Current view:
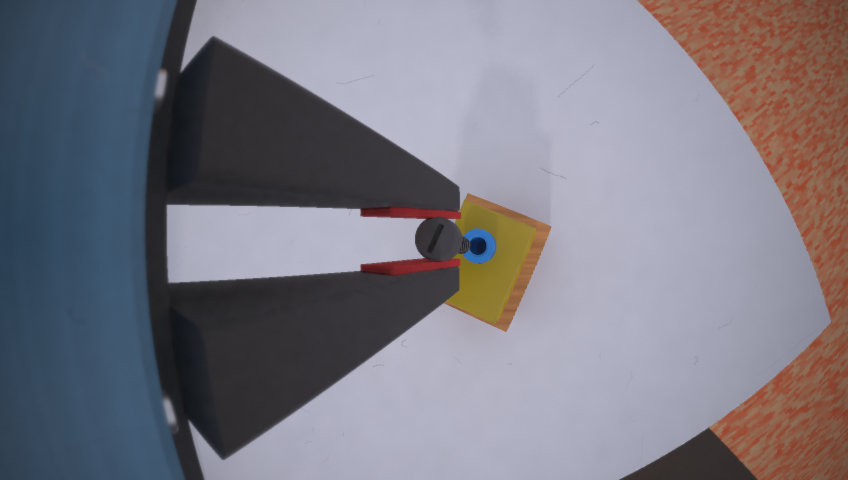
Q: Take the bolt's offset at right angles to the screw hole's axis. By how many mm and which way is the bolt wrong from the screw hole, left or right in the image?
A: 3.1 mm left
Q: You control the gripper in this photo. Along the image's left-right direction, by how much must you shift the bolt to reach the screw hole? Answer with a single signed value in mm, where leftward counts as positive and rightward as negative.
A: -3.1 mm
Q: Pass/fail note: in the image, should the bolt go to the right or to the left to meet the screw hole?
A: To the right
